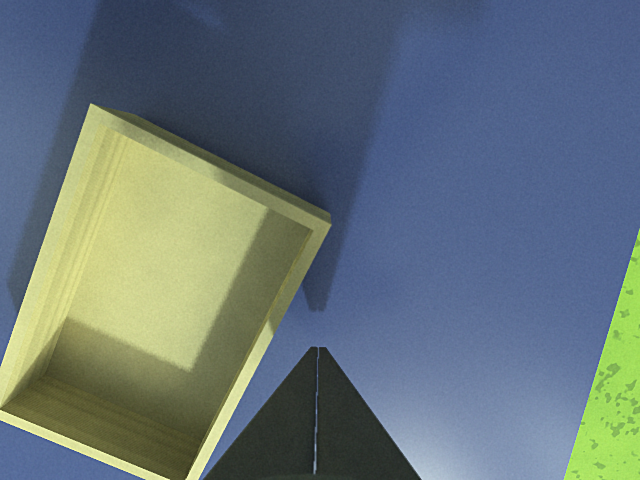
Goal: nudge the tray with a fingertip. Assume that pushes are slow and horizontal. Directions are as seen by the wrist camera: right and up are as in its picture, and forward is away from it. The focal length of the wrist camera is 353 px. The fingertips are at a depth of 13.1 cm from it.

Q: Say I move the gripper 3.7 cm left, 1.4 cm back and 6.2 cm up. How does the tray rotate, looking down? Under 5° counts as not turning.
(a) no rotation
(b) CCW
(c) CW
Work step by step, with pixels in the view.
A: The push goes from (318, 357) to (206, 183).
In the view, it goes mostly up.
The center of mass is at (167, 306). Projected to the push's height, it's at (163, 309).
The push's line passes right of the center of mass.
Pushing up, right of the center of mass, turns it counterclockwise.
Answer: b
